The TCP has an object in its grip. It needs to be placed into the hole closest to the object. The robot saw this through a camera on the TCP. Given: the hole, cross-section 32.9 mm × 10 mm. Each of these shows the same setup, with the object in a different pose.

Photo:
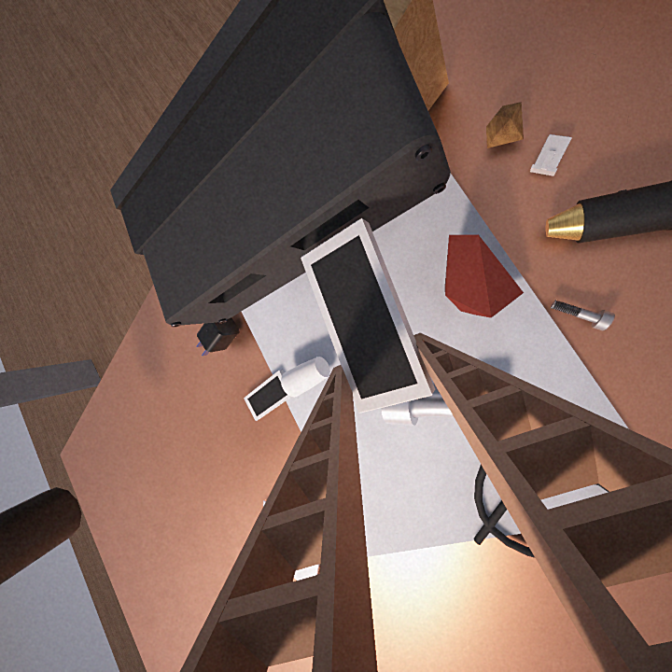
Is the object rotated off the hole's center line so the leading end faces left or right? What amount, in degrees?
0°
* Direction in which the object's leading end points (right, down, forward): [-0.35, -0.93, 0.08]

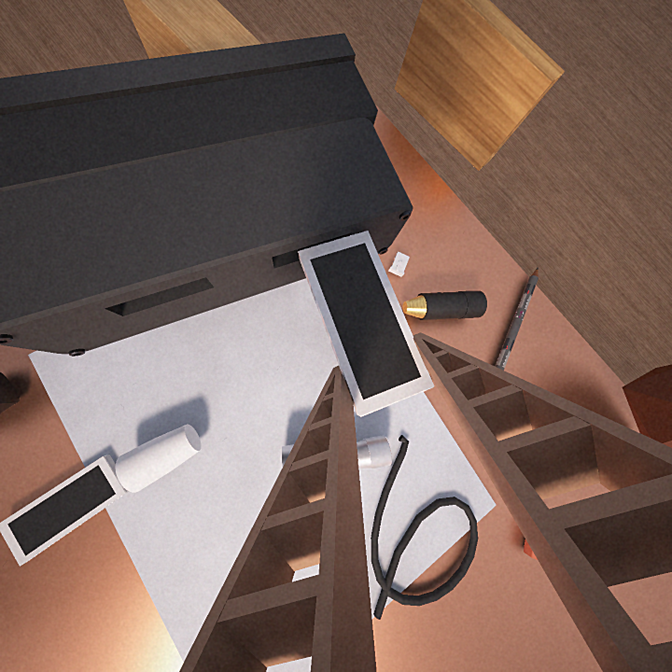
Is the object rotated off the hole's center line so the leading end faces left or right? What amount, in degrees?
2° right
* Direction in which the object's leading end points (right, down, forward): [-0.35, -0.92, 0.17]

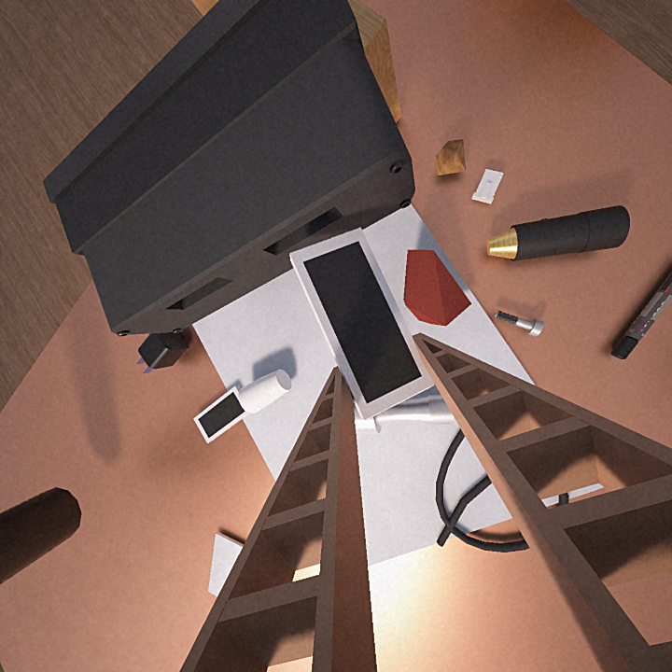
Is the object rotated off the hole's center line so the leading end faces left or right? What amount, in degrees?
2° left
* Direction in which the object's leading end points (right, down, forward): [-0.41, -0.91, 0.07]

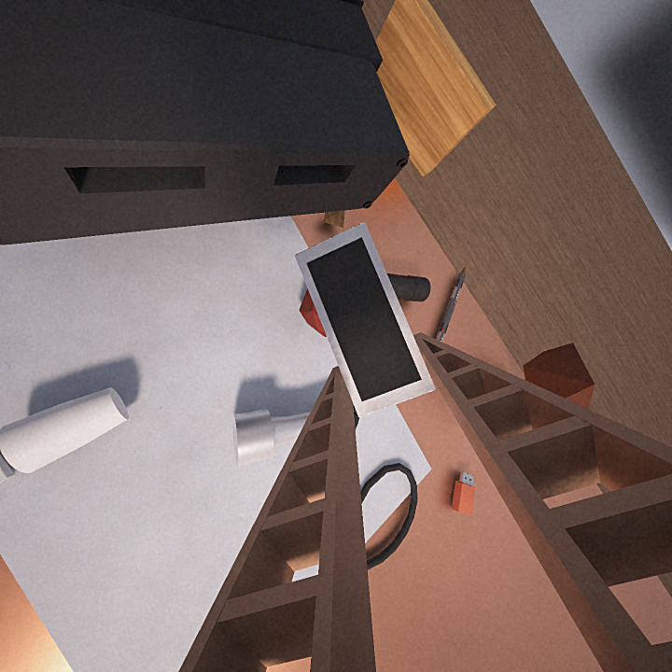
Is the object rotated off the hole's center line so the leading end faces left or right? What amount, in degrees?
1° left
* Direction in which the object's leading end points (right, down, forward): [-0.37, -0.92, 0.08]

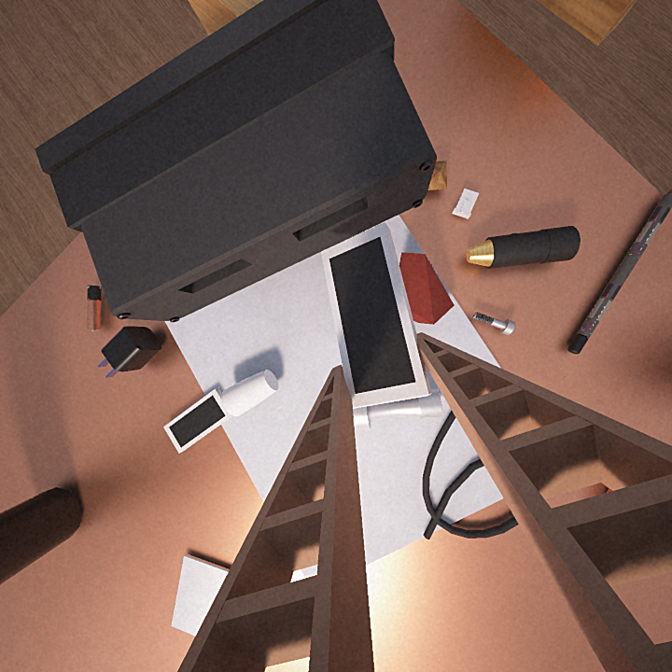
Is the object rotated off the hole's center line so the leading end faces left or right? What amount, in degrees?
10° right
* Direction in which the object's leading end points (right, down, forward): [-0.18, -0.96, 0.22]

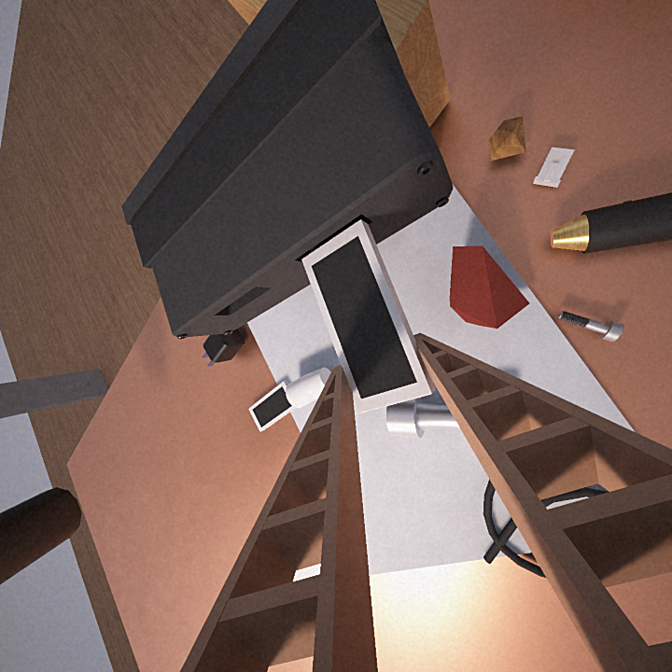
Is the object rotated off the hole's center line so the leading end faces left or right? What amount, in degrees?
0°
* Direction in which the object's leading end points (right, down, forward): [-0.35, -0.93, 0.12]

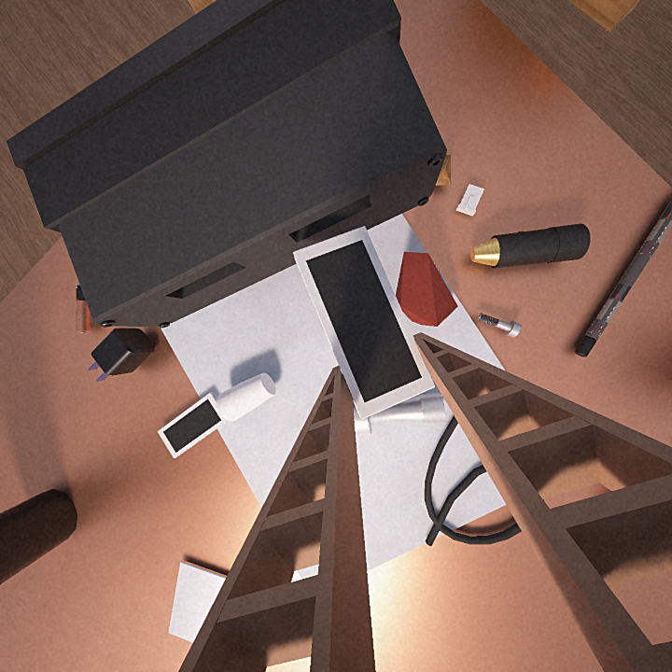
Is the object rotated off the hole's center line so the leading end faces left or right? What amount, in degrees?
0°
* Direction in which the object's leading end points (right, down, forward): [-0.38, -0.92, 0.08]

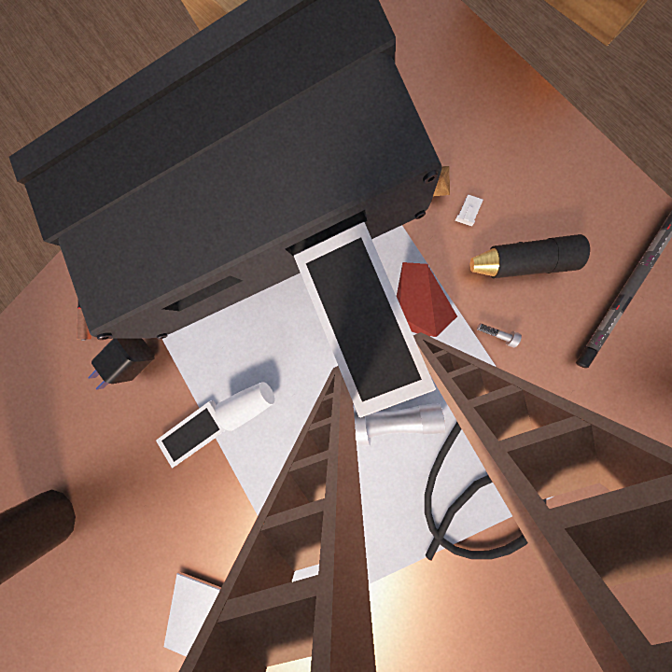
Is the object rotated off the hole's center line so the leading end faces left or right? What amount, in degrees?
0°
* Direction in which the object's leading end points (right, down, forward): [-0.38, -0.92, 0.07]
